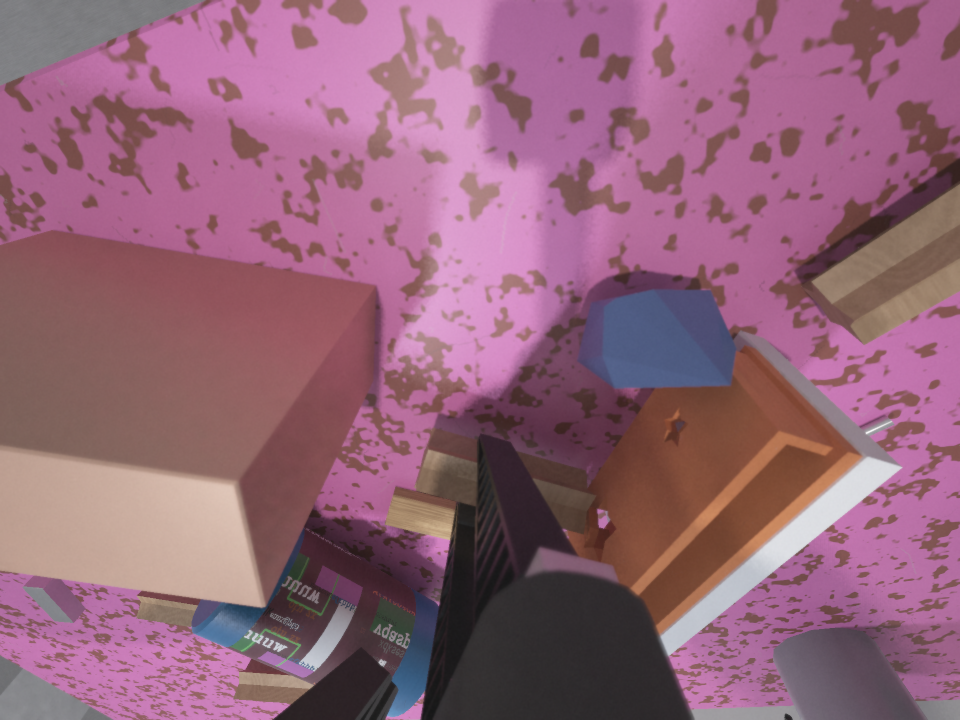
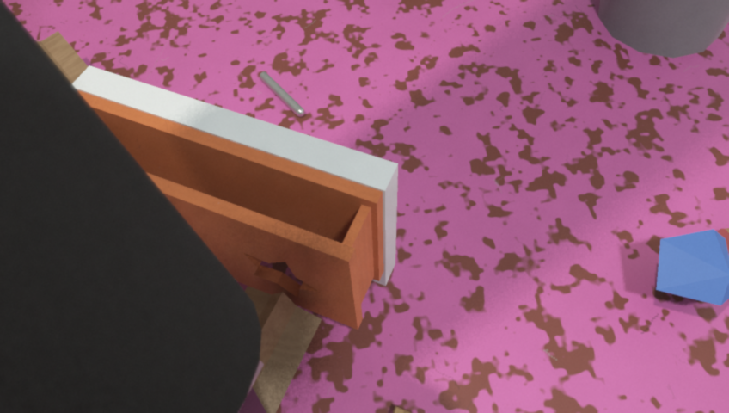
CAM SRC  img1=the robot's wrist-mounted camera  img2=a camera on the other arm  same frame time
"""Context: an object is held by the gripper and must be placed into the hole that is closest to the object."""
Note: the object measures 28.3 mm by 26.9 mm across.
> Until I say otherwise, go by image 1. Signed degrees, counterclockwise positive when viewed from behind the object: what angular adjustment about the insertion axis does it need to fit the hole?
-11.4
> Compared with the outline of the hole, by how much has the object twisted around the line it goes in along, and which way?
Anticlockwise, 11.4°.
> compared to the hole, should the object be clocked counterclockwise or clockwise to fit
clockwise
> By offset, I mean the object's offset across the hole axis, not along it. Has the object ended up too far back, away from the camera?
Yes
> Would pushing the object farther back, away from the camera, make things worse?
Yes
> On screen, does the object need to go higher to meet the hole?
No
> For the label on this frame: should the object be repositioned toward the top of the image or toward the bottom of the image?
Bottom
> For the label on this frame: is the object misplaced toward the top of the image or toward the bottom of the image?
Top
